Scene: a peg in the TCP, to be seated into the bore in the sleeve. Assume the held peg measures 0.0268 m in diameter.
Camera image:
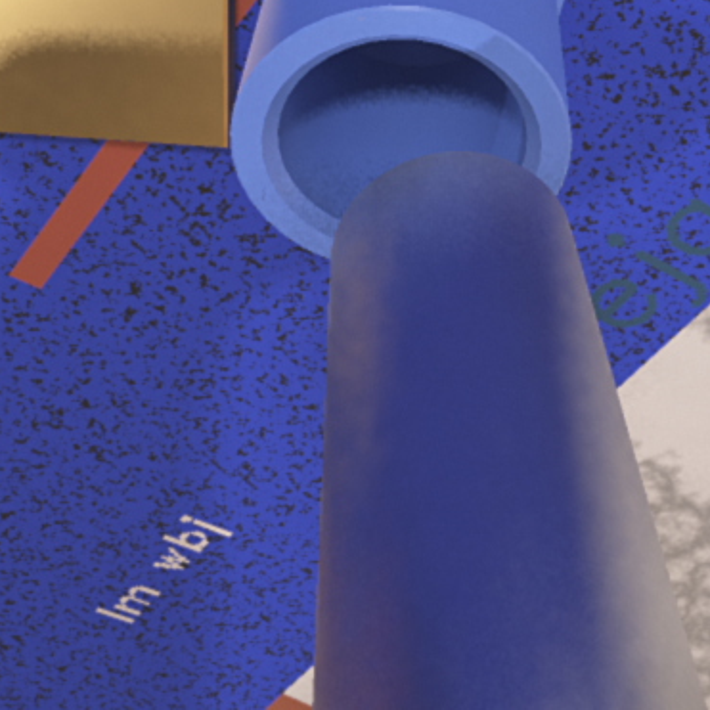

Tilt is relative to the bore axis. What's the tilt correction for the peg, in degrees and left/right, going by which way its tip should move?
4° right
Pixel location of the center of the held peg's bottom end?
(453, 257)
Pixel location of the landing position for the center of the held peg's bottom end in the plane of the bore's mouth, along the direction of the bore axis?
(455, 167)
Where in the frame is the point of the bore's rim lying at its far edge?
(399, 243)
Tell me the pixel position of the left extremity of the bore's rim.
(275, 146)
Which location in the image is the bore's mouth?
(402, 150)
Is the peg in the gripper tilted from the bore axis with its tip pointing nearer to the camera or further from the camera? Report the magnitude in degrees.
10 degrees further
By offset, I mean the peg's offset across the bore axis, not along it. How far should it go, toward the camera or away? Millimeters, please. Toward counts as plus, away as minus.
+2 mm
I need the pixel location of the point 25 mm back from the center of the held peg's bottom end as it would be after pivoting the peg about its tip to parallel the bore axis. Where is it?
(449, 444)
